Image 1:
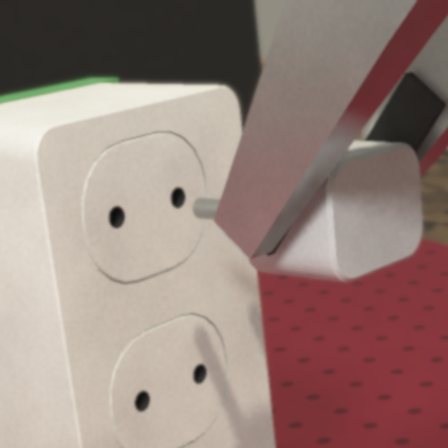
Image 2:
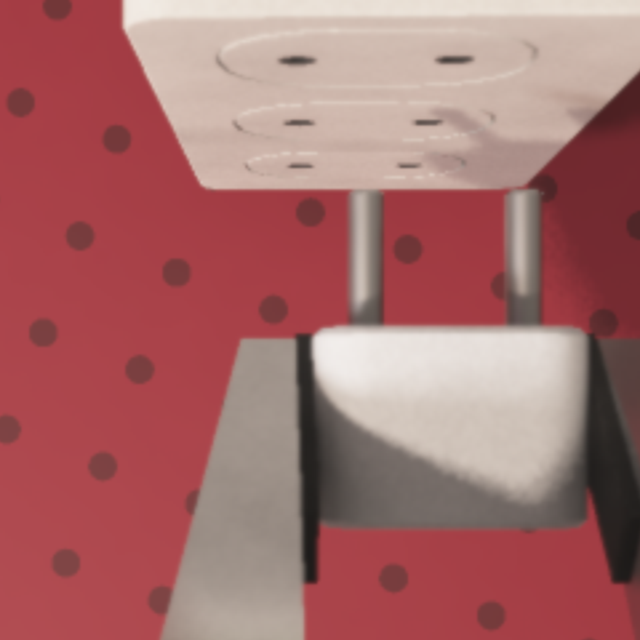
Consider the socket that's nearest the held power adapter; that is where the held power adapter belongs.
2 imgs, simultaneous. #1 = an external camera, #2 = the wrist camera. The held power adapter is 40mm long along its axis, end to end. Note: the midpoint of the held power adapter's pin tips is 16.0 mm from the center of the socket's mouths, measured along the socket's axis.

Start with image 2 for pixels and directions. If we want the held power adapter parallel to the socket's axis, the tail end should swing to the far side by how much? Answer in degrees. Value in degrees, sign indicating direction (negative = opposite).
0.0
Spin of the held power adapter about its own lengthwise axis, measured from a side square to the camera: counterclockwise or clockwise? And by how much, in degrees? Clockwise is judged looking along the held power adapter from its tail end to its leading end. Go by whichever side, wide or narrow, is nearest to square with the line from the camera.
6.6° clockwise
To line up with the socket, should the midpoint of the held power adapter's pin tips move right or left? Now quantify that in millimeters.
8.3 mm left
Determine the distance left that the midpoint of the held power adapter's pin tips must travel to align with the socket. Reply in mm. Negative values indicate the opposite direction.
+8.3
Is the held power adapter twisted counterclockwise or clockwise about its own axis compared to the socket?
clockwise
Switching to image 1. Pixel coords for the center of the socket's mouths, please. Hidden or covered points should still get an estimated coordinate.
(148, 207)
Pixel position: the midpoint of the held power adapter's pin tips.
(227, 198)
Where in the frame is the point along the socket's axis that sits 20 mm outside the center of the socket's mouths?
(217, 213)
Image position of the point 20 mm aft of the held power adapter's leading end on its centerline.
(300, 205)
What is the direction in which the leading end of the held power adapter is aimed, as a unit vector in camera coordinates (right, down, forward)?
[-0.81, -0.13, 0.57]
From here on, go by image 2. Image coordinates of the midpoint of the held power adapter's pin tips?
(445, 190)
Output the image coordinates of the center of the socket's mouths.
(375, 60)
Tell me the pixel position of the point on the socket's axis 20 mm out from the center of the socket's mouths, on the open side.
(375, 225)
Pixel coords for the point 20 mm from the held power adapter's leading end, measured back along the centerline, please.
(445, 357)
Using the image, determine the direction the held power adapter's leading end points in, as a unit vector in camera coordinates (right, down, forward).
[0.00, -1.00, 0.00]
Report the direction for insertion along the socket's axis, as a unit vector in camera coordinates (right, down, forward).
[0.00, -1.00, 0.00]
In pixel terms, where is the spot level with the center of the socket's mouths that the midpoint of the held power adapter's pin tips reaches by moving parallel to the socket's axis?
(444, 58)
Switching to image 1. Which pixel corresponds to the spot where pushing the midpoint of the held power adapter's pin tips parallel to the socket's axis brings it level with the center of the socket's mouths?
(173, 194)
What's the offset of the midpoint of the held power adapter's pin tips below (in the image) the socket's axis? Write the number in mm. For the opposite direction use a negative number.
-3.3
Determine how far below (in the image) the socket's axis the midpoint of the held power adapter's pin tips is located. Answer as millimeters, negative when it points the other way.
-3.3
